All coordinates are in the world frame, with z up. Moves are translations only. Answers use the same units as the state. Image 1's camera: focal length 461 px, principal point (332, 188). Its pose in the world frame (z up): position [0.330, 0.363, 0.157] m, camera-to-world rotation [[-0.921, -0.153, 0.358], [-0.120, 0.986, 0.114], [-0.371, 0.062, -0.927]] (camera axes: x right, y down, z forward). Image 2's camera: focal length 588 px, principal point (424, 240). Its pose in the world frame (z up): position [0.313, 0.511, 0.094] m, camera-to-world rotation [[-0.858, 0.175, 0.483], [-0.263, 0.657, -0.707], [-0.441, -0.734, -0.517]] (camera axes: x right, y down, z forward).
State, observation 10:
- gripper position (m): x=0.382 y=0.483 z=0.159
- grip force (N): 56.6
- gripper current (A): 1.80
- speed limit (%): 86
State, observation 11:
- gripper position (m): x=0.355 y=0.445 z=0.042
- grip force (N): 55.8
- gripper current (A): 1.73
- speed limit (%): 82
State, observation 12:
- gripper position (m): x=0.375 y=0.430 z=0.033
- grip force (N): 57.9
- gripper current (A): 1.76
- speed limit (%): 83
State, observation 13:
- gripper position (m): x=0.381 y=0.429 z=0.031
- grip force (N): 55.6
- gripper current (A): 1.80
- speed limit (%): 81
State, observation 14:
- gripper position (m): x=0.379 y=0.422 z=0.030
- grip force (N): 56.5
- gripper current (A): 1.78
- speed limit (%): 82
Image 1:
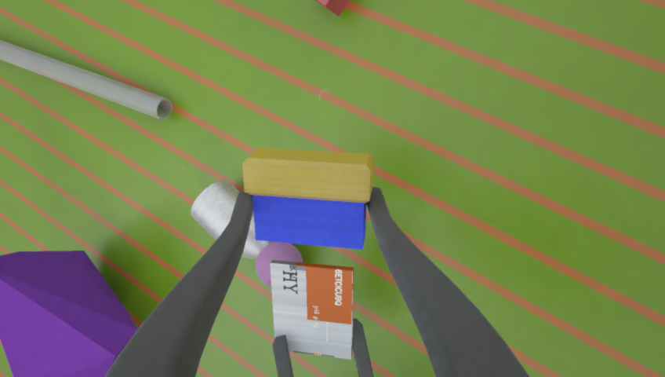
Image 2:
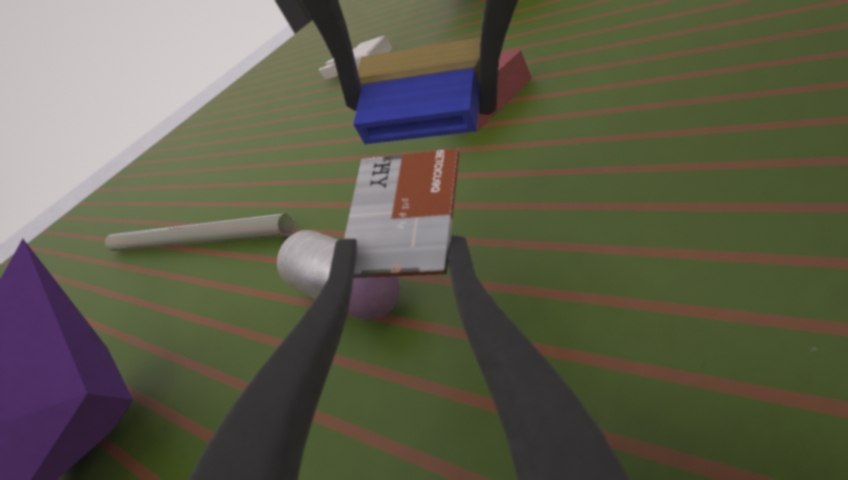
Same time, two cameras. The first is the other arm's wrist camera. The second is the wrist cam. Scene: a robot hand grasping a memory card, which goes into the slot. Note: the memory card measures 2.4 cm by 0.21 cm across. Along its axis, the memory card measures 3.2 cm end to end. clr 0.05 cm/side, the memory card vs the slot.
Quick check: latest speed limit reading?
82%
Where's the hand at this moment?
x=0.379 y=0.422 z=0.030
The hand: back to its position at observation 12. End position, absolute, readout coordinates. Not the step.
x=0.375 y=0.430 z=0.033
